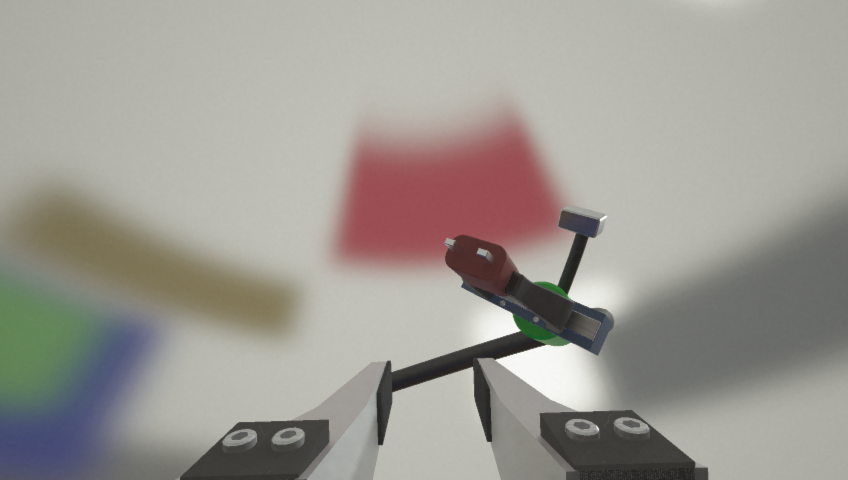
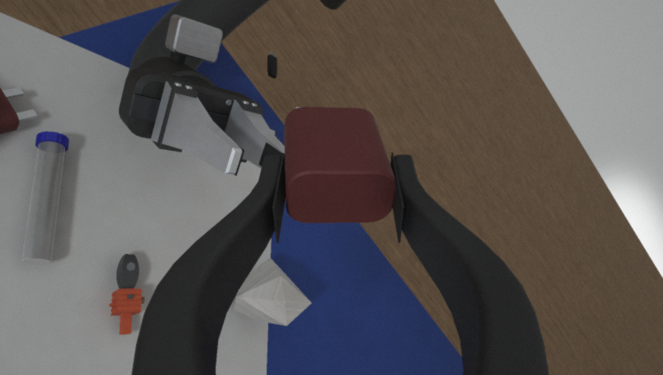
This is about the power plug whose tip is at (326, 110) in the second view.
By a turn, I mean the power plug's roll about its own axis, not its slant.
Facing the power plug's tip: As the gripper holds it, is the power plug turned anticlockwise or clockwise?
Anticlockwise

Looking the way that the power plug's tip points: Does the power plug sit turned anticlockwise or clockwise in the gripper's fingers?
Clockwise
